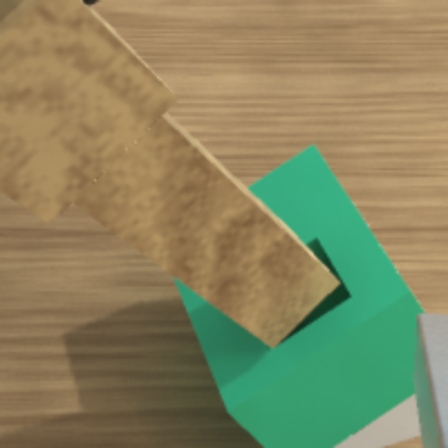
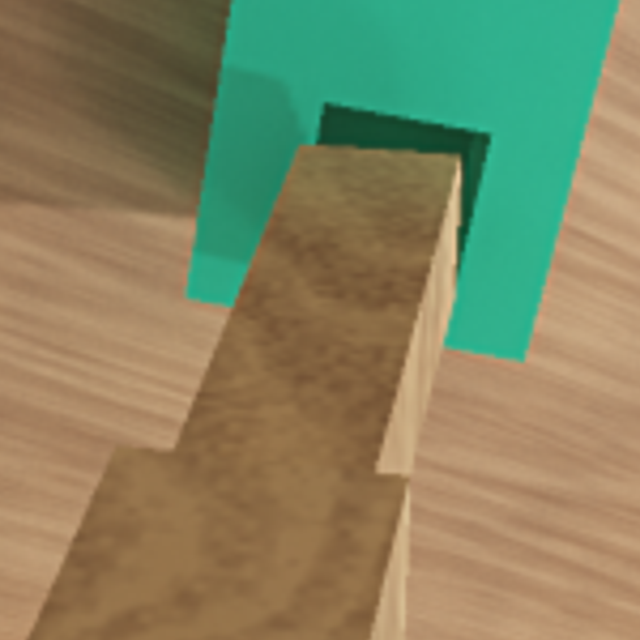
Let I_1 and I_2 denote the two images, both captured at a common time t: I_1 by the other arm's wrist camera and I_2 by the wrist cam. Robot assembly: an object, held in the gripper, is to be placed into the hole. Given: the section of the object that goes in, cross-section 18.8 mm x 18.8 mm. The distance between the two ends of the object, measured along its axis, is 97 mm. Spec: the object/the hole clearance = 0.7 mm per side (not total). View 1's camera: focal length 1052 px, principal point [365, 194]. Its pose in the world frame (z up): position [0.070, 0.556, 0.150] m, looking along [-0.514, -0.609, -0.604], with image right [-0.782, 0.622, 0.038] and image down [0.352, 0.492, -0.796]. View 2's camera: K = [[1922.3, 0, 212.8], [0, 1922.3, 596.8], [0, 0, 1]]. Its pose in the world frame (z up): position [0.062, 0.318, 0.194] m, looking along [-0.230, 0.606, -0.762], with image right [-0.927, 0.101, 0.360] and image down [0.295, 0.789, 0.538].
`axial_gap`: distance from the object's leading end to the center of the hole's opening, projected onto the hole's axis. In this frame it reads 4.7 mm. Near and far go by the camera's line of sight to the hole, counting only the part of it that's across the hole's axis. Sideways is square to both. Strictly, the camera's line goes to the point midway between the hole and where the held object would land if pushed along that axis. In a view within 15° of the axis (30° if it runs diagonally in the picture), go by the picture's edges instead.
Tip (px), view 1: [281, 287]
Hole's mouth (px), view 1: [293, 292]
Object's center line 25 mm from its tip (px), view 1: [220, 235]
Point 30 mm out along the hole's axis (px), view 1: [224, 205]
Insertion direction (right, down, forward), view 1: [0.39, 0.61, 0.69]
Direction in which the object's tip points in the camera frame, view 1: [0.40, 0.46, 0.80]
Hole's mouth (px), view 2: [390, 199]
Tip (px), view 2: [378, 222]
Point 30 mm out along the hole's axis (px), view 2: [382, 292]
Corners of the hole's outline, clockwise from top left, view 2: [323, 102], [492, 133], [454, 292], [293, 261]
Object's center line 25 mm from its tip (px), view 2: [342, 332]
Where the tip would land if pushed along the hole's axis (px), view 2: [379, 209]
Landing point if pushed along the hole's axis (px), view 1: [291, 299]
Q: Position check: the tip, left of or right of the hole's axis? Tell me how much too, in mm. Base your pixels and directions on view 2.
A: 1 mm left
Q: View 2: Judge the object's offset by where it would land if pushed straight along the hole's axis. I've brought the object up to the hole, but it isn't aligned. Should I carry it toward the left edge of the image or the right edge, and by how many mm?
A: The right edge, 1 mm
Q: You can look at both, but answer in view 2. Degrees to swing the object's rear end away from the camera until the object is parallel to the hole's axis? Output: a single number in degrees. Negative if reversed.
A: -8.9
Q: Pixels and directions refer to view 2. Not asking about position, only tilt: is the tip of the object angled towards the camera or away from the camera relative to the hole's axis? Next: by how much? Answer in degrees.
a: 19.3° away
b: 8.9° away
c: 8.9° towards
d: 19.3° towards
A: c
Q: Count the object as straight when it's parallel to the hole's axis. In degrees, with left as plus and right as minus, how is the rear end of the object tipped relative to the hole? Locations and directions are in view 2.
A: +6.3°
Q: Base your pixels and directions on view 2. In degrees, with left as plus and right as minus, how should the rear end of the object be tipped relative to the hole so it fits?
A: -6.3°
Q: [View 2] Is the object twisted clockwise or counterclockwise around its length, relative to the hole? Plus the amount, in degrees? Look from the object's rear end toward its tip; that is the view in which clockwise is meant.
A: 9.3° counterclockwise
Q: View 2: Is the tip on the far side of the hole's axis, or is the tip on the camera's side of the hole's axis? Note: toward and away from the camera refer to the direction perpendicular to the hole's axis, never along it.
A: Far side
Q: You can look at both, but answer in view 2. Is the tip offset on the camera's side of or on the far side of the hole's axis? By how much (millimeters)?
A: 1 mm to the far side
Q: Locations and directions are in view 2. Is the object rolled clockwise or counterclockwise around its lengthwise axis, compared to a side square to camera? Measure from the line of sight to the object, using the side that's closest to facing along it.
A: Counterclockwise
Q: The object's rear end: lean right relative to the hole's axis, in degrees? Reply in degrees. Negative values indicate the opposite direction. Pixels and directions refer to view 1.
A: -6.5
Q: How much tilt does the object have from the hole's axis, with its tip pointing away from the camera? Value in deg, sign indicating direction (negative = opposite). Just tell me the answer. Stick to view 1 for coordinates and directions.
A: 8.8
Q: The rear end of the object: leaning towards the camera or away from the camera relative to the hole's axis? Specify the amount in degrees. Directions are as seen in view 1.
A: 8.8° towards
